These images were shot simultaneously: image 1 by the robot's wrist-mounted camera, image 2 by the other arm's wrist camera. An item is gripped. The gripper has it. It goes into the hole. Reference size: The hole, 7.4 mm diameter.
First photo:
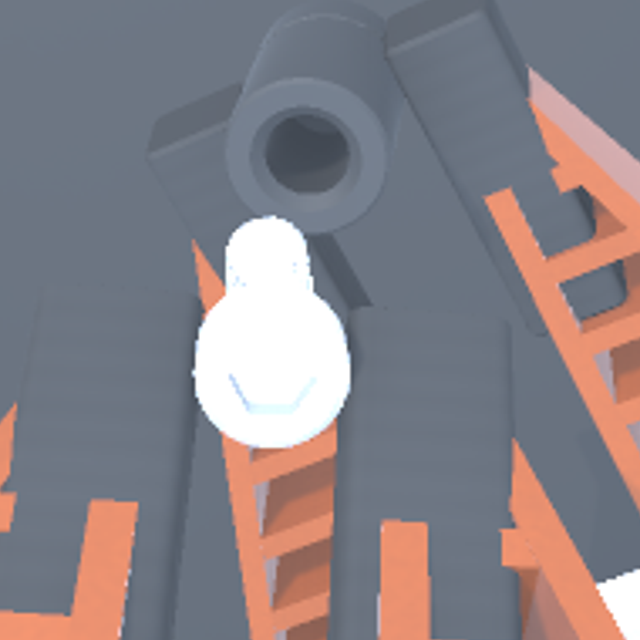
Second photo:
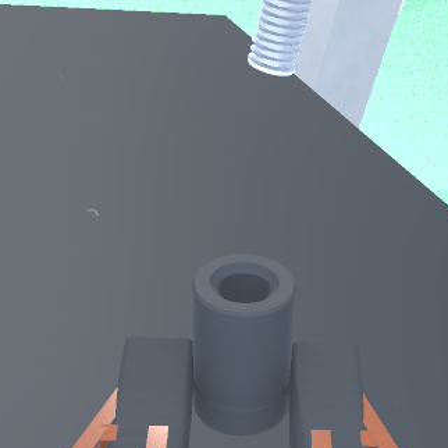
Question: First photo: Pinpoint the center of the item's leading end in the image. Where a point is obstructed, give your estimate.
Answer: [267, 255]

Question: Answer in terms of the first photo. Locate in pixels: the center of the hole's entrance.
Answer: [305, 159]

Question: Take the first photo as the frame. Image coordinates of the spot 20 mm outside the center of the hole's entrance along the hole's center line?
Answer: [276, 254]

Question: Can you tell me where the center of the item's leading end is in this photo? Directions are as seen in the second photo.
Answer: [270, 67]

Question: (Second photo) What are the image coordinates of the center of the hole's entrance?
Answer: [244, 281]

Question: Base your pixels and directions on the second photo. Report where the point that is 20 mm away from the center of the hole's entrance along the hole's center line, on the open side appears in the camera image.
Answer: [248, 151]

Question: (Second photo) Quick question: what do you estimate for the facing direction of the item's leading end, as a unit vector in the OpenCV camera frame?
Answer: [-0.25, 0.80, 0.55]

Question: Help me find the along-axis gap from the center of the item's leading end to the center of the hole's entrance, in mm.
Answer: 29.5 mm

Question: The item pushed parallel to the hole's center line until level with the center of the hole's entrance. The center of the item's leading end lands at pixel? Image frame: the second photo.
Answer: [261, 268]

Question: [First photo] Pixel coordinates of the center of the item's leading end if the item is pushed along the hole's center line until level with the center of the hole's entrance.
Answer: [312, 114]

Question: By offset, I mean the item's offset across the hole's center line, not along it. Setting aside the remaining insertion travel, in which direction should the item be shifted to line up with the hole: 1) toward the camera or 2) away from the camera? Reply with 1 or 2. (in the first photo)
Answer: 2

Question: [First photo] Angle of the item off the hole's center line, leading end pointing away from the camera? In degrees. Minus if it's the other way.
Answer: +11

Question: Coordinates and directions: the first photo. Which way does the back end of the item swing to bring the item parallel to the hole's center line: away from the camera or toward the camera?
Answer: Away

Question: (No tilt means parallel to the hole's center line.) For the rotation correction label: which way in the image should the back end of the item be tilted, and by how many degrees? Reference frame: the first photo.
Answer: Left, 5°

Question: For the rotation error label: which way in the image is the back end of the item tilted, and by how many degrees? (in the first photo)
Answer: Right, 5°

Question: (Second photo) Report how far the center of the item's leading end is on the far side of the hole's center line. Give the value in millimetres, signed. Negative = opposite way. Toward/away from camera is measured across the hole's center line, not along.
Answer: +3.5

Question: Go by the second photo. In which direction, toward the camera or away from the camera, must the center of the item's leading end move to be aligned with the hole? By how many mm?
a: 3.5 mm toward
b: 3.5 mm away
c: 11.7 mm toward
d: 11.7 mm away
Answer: a

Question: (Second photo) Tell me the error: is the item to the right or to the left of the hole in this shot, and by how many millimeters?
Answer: To the right, 2.3 millimeters

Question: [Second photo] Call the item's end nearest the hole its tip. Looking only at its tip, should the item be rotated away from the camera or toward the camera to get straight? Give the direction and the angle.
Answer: Away from the camera, 5°

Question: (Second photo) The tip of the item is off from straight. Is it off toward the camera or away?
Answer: toward

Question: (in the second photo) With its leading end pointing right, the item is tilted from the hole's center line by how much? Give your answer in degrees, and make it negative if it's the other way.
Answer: -11
